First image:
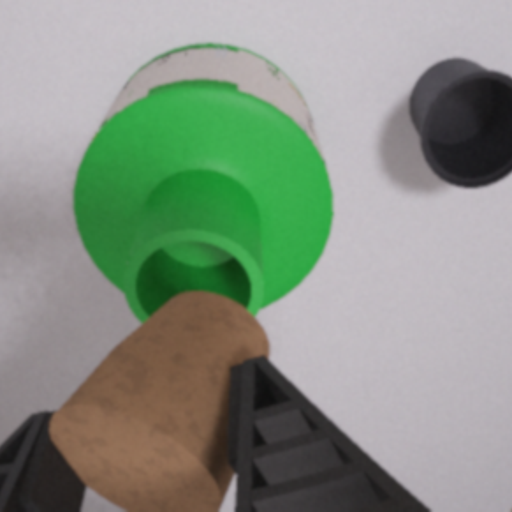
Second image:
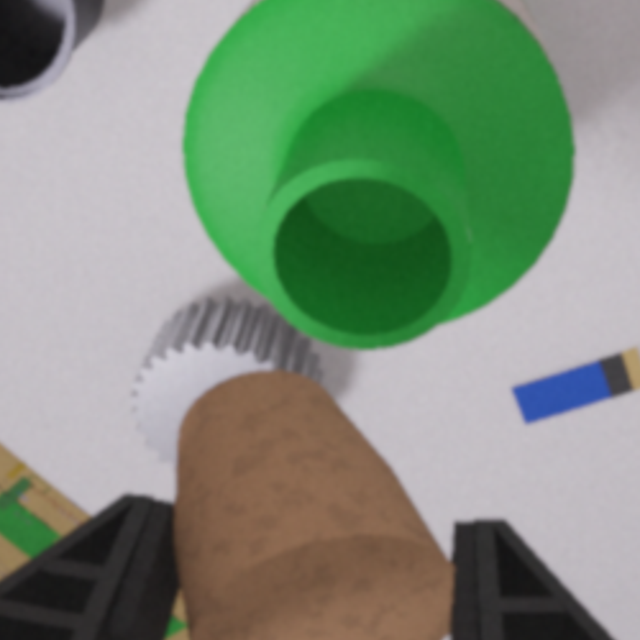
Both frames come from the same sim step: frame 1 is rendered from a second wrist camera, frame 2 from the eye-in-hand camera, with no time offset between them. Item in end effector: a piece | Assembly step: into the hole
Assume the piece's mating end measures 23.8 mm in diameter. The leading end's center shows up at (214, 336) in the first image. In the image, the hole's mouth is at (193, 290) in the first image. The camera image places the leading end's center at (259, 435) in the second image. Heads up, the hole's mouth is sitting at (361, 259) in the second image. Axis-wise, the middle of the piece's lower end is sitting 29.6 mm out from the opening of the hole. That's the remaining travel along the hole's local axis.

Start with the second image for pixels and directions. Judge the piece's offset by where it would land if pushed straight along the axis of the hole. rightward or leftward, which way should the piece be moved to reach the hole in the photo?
rightward

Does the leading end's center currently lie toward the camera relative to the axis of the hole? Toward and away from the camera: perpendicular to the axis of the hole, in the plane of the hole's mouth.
No

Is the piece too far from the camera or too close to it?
Too far from the camera, by 9.5 mm.

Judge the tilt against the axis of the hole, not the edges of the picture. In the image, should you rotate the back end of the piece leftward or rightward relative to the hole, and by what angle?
Leftward, 20.9°
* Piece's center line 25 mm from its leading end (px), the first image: (145, 449)
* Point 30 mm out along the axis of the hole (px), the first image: (182, 386)
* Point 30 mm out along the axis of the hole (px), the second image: (342, 386)
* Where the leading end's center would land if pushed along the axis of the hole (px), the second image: (293, 306)
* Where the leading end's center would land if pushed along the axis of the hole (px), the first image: (220, 246)
